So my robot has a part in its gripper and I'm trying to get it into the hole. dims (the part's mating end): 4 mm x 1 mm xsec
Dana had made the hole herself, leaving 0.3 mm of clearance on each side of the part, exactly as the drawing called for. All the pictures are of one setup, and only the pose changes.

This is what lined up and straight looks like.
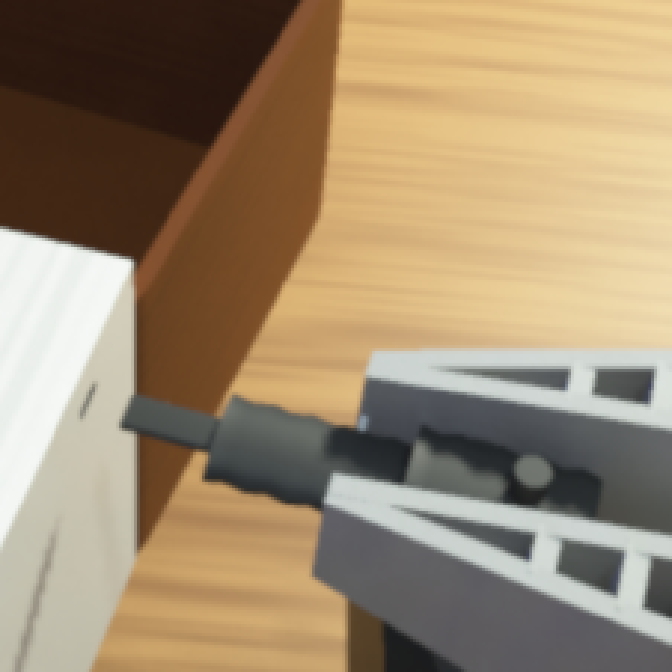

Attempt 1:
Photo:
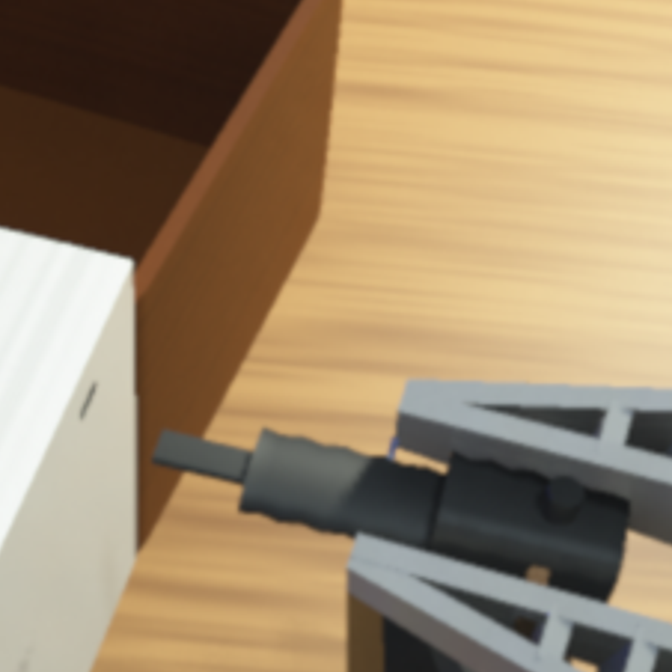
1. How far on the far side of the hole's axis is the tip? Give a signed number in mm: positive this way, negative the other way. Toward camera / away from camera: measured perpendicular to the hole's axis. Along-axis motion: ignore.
1.5
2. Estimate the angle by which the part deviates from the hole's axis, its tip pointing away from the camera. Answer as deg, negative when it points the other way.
-1.0
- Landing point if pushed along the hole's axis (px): (84, 426)
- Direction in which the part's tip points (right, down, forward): [-0.94, -0.23, 0.25]

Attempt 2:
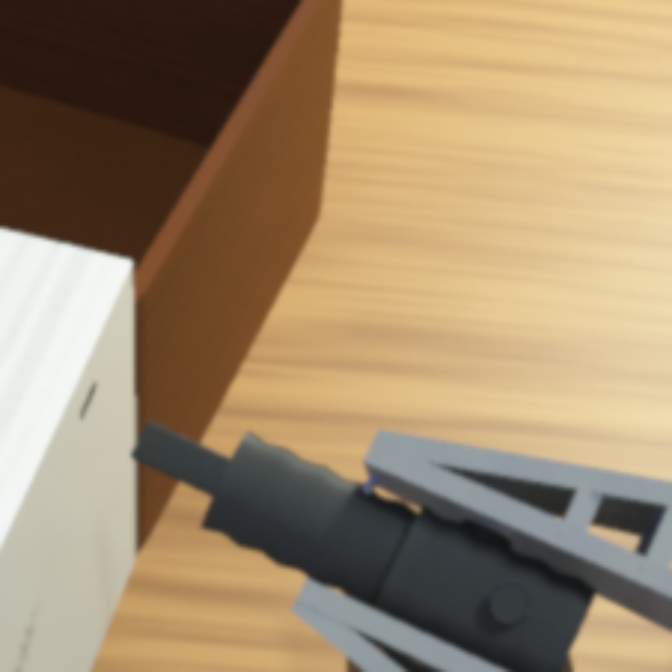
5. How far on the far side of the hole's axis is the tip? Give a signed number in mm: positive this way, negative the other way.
0.7
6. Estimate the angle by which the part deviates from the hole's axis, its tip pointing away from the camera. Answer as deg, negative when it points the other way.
4.7
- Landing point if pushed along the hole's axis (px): (83, 423)
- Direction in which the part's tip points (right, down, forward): [-0.85, -0.41, 0.34]

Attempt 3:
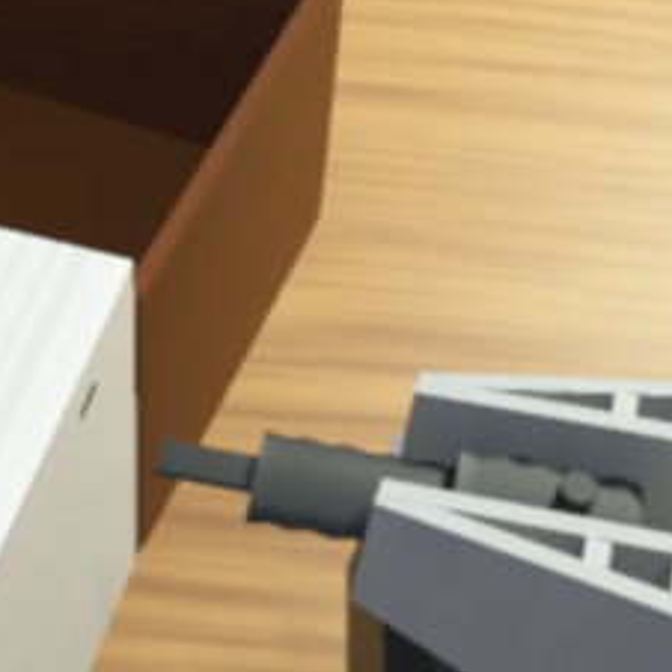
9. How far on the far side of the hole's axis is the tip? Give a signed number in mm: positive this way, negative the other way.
-1.5
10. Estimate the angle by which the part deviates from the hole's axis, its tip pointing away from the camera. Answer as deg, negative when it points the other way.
-3.1
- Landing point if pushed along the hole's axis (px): (75, 433)
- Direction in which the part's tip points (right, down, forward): [-0.96, -0.18, 0.22]

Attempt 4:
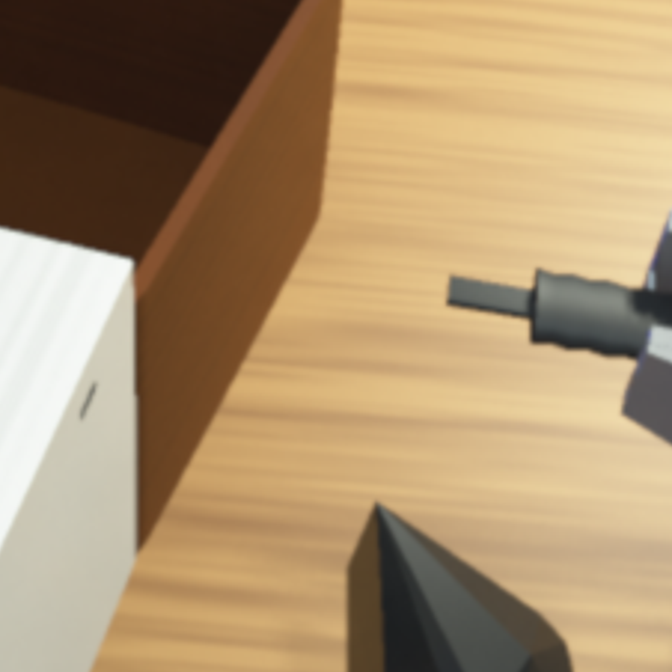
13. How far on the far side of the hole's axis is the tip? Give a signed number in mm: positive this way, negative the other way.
18.6
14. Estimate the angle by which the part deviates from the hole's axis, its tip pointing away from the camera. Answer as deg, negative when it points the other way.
-4.7
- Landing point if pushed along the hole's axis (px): (175, 221)
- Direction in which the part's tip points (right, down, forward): [-0.97, -0.17, 0.20]

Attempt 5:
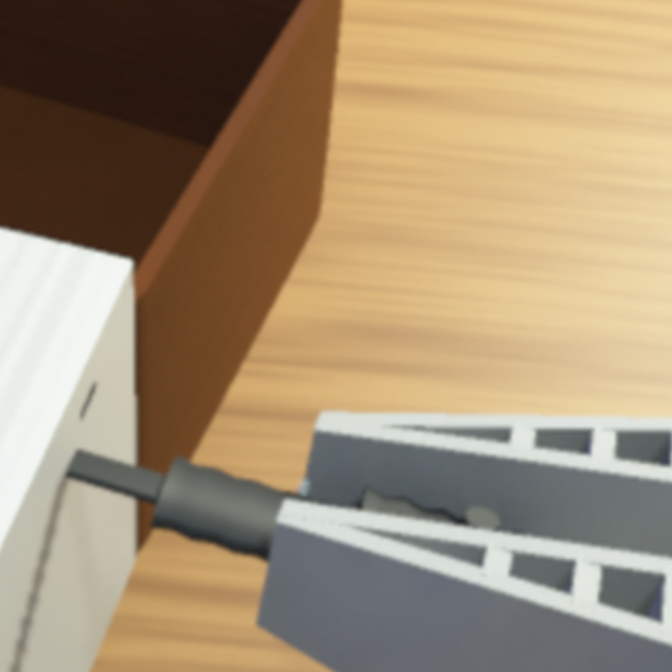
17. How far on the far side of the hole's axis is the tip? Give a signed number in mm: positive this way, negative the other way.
-1.2
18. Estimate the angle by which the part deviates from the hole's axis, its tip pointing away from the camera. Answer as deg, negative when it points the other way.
-5.9
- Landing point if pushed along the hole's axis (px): (68, 461)
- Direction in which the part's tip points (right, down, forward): [-0.94, -0.29, 0.17]

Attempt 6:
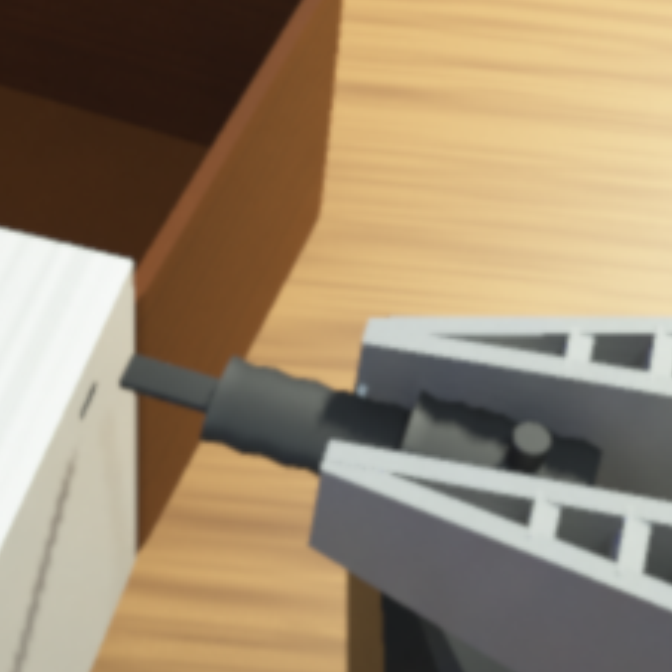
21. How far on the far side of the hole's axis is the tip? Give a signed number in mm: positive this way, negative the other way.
-0.4
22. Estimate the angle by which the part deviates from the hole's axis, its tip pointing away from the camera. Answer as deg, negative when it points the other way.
1.2
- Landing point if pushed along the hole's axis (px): (97, 362)
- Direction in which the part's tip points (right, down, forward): [-0.91, -0.29, 0.29]

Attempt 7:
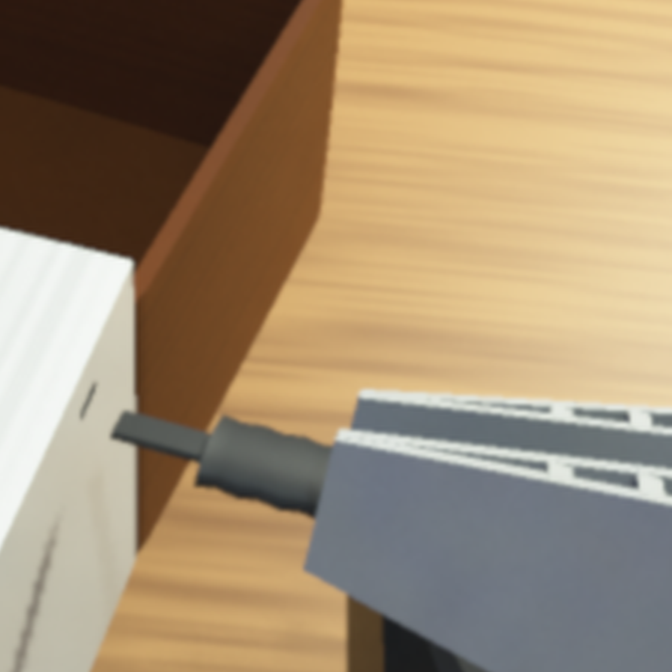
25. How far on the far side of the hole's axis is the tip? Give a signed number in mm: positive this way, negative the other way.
-0.1
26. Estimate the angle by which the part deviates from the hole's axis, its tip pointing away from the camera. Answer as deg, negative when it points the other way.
0.0
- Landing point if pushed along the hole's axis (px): (83, 415)
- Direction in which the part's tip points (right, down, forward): [-0.93, -0.26, 0.27]
